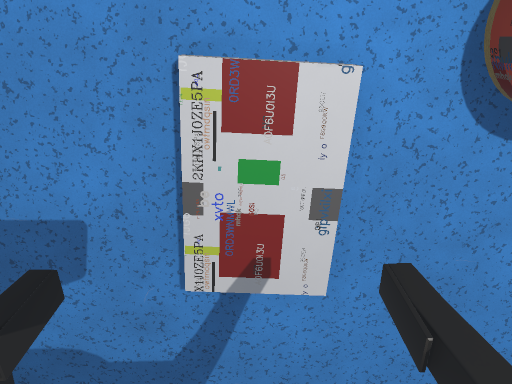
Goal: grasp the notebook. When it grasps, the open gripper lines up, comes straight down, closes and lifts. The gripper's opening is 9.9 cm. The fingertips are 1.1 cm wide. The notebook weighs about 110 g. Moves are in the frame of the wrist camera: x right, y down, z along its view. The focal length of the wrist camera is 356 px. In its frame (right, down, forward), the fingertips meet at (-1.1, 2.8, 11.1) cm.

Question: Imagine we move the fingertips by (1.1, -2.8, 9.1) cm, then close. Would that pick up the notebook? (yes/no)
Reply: yes
